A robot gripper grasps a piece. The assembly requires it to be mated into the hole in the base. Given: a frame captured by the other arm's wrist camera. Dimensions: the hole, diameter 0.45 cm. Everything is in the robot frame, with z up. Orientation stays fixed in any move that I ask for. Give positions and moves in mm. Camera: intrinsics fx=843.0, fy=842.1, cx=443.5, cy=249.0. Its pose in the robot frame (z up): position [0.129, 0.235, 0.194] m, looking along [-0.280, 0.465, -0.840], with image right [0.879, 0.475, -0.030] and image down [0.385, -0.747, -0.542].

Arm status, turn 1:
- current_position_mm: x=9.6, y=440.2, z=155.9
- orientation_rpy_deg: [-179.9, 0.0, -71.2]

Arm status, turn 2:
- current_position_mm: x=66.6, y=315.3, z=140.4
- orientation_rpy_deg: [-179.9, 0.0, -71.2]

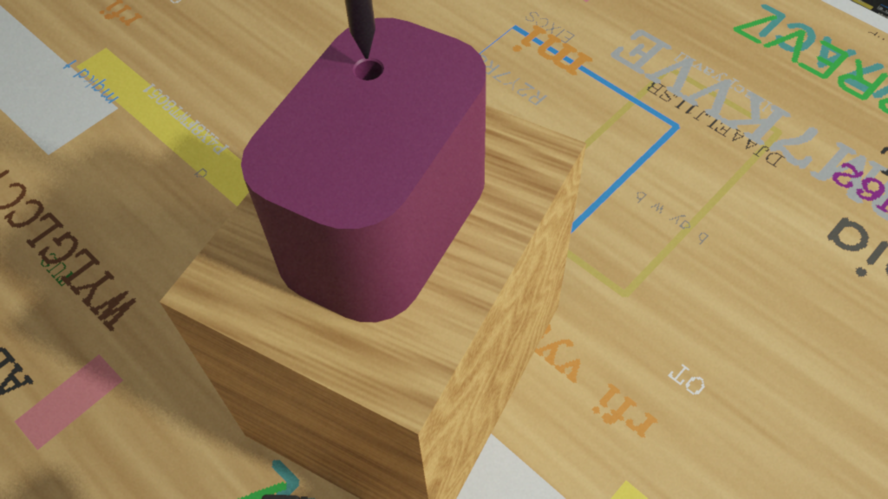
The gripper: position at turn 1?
x=9.6, y=440.2, z=155.9
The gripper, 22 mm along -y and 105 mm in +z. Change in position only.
x=0.0, y=-22.0, z=105.0
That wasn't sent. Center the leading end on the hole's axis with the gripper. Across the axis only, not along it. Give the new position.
x=66.7, y=315.2, z=140.4
